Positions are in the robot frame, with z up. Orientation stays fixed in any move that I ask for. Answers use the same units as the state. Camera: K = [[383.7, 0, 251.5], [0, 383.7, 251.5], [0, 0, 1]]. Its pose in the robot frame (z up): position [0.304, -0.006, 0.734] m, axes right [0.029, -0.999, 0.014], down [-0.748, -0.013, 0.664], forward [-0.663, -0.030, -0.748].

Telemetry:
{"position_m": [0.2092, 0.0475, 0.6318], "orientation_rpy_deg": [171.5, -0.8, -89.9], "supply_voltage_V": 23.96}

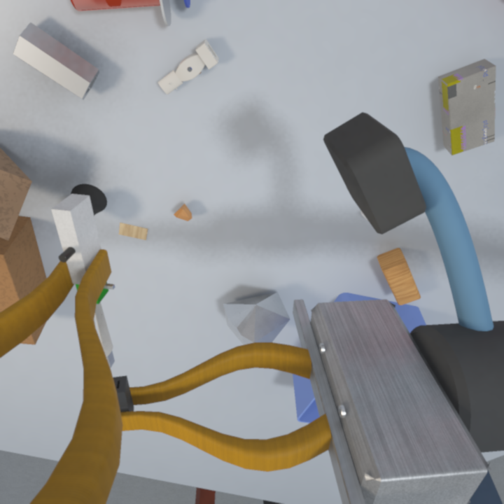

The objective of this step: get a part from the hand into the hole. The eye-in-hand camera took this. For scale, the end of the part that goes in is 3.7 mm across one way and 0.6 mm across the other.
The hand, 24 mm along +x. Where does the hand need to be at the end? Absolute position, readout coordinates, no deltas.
[0.2332, 0.0475, 0.6318]
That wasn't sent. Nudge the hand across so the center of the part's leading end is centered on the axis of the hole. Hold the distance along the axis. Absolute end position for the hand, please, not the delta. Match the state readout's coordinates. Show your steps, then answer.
Now at [0.2092, 0.0475, 0.6318]
Move by [0.0006, -0.0024, 0.0041]
x: 0.2092 + 0.0006 = 0.2098
y: 0.0475 - 0.0024 = 0.0451
z: 0.6318 + 0.0041 = 0.6359
Final answer: [0.2098, 0.0451, 0.6359]
